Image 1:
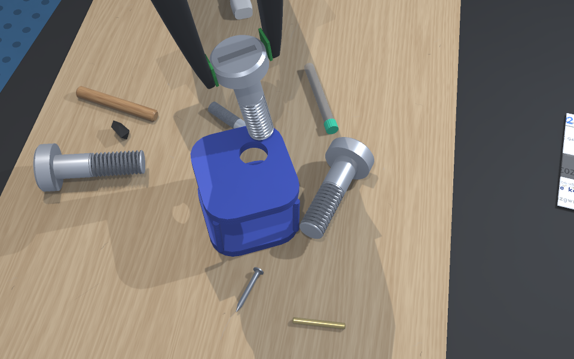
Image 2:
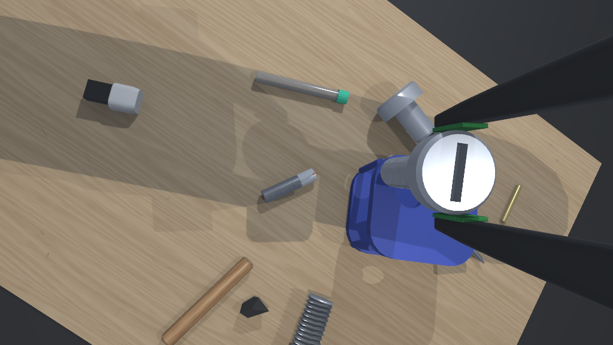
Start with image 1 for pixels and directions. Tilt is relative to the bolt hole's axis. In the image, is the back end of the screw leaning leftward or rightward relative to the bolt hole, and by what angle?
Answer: Leftward, 9°

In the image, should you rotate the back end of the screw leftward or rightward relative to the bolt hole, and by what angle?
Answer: Rightward, 9°

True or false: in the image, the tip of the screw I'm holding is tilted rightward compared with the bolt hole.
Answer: True

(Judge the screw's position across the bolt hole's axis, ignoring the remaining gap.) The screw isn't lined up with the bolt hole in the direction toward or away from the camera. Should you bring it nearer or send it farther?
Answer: Nearer

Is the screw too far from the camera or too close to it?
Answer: Too far from the camera, by 17.3 mm.

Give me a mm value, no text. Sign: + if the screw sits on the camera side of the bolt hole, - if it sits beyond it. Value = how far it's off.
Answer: -17.3

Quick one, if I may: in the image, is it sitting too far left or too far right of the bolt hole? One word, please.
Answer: right
